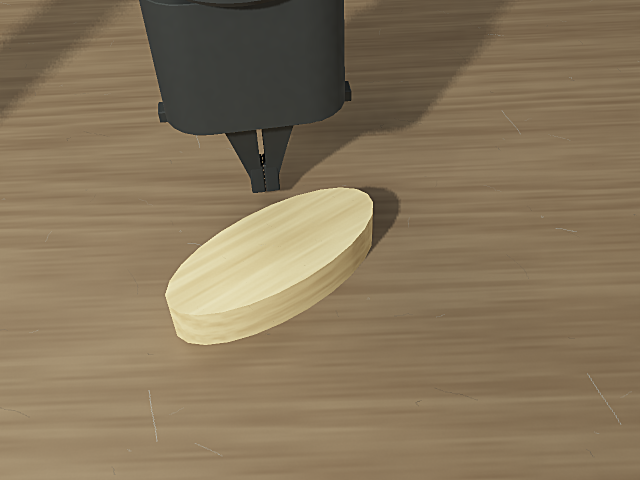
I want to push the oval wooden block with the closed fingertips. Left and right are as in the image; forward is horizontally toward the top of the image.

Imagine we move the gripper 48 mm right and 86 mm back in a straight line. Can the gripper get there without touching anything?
No.
